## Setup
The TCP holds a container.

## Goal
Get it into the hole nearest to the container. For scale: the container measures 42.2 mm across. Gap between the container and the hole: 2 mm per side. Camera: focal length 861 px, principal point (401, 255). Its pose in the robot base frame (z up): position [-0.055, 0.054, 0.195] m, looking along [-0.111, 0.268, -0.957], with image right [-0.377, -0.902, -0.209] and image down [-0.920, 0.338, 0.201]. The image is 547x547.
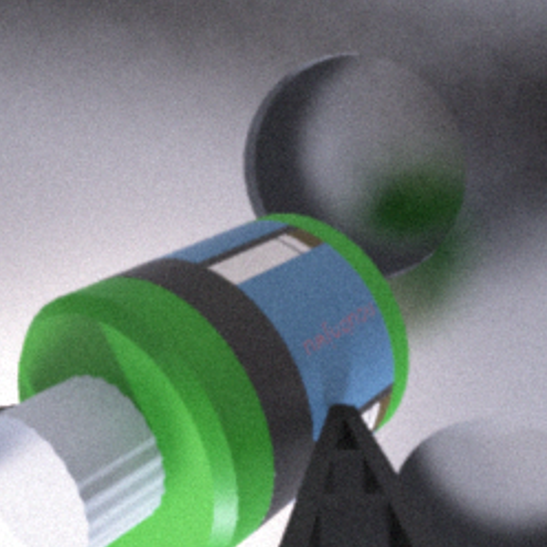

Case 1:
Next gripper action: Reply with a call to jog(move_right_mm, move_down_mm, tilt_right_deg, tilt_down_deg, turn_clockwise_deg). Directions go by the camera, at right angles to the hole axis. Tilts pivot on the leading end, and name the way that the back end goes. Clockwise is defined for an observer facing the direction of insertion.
jog(-0.2, -24.3, 20, -7, 0)
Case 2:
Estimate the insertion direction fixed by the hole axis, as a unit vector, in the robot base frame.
[0.00, 0.00, -1.00]
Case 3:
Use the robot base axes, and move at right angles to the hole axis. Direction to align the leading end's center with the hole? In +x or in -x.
+x
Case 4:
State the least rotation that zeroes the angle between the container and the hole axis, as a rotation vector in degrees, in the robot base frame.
[21, -1, 0]
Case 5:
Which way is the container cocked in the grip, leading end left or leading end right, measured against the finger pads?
right
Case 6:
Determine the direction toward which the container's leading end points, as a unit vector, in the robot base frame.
[-0.02, -0.36, -0.93]
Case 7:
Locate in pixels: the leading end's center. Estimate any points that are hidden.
(312, 327)
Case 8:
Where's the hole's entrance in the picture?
(351, 171)
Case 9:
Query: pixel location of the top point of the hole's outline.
(350, 53)
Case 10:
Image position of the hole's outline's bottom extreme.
(353, 283)
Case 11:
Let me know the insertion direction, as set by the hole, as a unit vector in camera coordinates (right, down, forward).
[0.21, -0.20, 0.96]
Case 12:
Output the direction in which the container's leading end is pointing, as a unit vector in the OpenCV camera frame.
[0.53, -0.29, 0.80]
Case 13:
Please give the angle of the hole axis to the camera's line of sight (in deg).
17
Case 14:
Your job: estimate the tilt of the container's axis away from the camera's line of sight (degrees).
45
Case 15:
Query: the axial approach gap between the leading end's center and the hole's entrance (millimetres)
27.8
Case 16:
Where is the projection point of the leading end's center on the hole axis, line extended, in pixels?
(308, 189)
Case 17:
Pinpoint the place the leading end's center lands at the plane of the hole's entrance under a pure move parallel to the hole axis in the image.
(354, 289)
